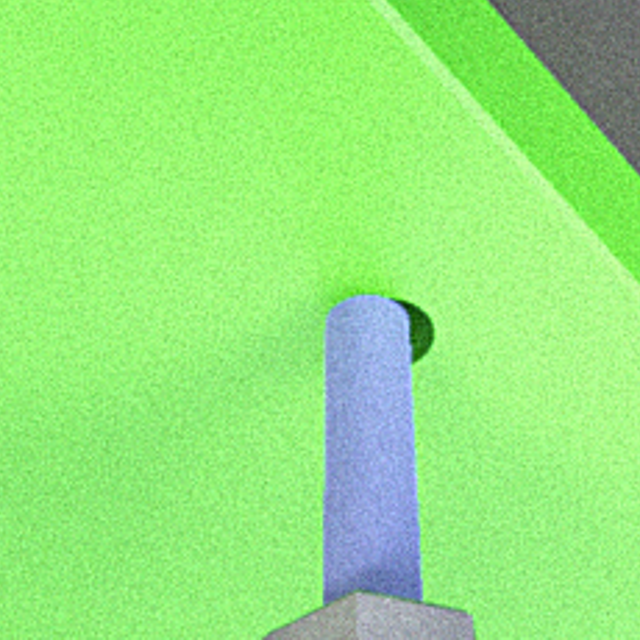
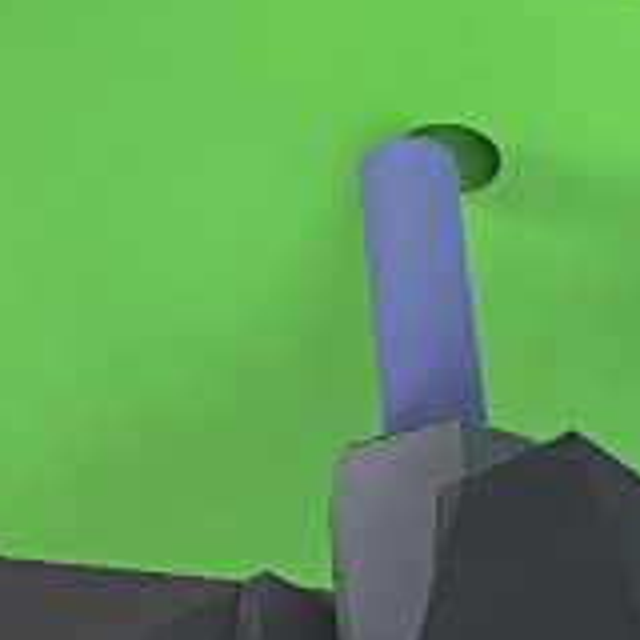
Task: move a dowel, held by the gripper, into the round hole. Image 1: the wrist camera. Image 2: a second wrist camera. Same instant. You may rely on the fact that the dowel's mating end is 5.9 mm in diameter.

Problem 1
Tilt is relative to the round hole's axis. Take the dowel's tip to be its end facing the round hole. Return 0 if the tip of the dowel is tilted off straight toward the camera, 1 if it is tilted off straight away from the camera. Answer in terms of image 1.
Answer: 0
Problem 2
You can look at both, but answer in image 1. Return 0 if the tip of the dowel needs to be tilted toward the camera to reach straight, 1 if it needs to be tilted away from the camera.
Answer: 1
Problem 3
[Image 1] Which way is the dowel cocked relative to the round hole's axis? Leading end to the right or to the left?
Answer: left
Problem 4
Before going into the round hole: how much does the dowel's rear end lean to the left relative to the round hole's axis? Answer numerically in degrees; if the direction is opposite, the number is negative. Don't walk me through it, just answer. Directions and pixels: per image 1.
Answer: -3
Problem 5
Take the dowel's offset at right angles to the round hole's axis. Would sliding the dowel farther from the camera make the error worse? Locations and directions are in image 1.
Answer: No
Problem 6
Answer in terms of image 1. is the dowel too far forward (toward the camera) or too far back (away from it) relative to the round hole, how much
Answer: too far forward, 1.8 mm
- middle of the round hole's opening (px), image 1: (391, 333)
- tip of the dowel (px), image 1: (366, 320)
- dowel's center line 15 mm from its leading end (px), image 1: (371, 547)
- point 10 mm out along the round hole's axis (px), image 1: (390, 459)
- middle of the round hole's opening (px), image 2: (448, 159)
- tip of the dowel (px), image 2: (406, 164)
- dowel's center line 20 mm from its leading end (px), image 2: (439, 464)
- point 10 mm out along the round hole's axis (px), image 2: (440, 295)
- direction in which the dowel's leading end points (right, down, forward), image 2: [-0.14, -0.91, 0.39]
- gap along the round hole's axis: 0.6 mm
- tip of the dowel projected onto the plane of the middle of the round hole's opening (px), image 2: (406, 156)
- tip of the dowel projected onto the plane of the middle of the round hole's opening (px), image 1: (366, 313)
